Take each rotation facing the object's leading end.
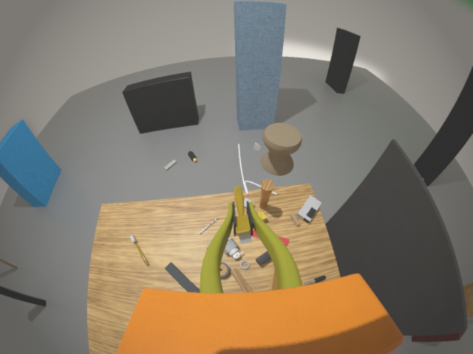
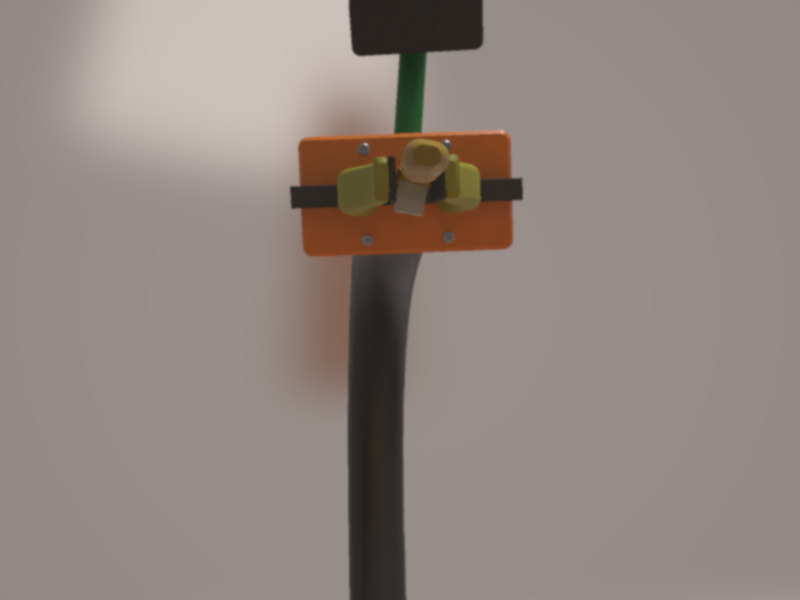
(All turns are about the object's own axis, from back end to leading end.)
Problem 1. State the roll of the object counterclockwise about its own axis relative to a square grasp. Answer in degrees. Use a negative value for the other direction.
-12
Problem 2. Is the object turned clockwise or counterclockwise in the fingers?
Clockwise
